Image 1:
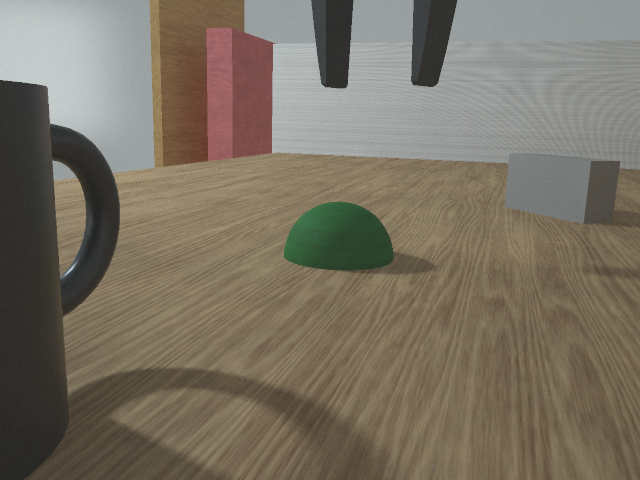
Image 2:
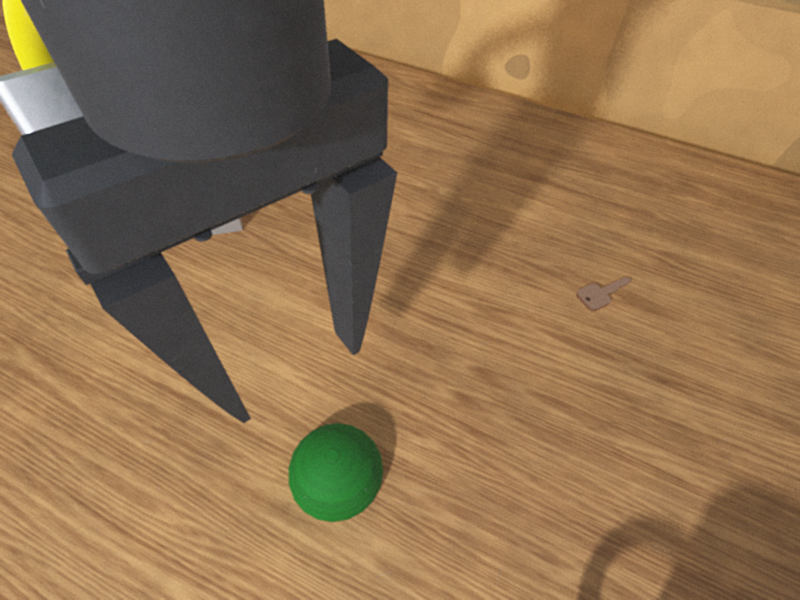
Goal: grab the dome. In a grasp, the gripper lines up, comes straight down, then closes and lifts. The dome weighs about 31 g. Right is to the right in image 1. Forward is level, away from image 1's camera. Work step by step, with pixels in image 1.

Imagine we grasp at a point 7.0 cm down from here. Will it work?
Open fingertips: (332, 210) and (412, 223)
Their height above the table: 1.9 cm
Way in: clear.
The fingers overlap it by 0.5 cm from their tips.
They meet a corner or a slope.
That's too steep for friction to hold.
Answer: No.
